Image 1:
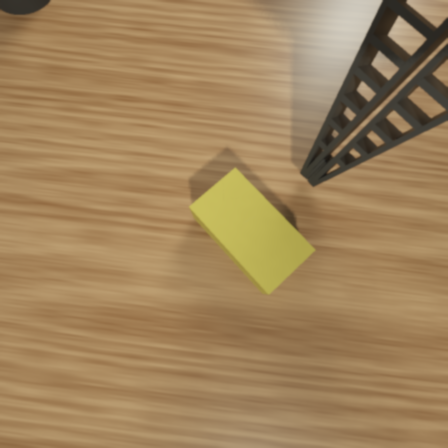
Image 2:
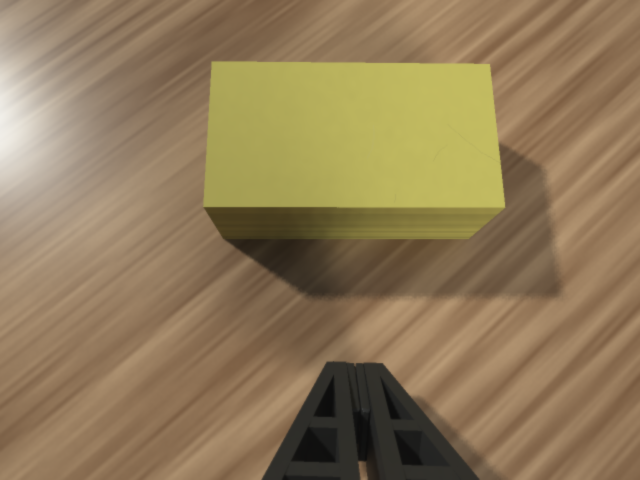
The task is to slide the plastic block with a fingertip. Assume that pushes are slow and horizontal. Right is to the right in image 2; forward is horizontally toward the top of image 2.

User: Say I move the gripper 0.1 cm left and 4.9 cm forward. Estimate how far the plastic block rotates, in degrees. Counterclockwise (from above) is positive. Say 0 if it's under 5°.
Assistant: 0
